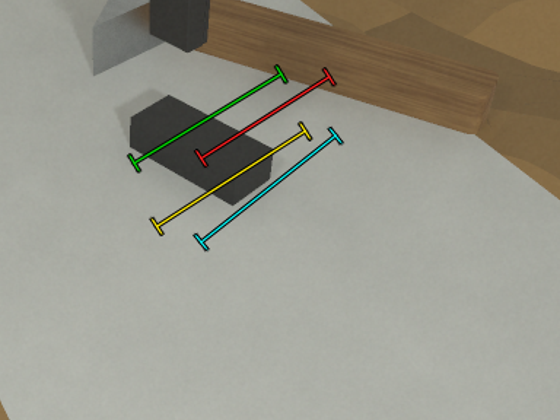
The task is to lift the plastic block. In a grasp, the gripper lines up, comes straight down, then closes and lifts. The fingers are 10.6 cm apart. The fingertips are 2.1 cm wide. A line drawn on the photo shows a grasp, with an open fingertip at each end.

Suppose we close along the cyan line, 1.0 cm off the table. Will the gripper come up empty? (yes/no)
yes
